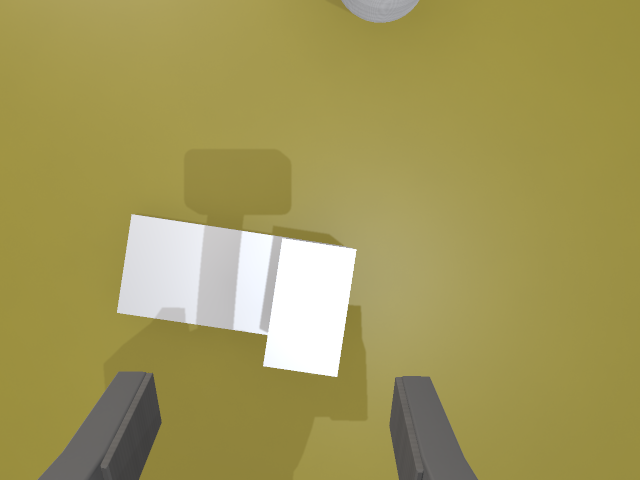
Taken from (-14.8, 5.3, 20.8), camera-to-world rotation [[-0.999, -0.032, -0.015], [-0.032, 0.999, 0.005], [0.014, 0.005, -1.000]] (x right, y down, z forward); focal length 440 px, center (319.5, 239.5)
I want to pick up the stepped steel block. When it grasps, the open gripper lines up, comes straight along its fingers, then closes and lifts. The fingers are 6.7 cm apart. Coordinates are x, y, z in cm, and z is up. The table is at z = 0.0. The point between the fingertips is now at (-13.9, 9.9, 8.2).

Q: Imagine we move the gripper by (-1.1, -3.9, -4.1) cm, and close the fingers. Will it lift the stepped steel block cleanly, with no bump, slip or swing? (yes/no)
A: yes

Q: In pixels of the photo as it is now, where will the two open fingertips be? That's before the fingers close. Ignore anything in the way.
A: (228, 255) and (405, 258)
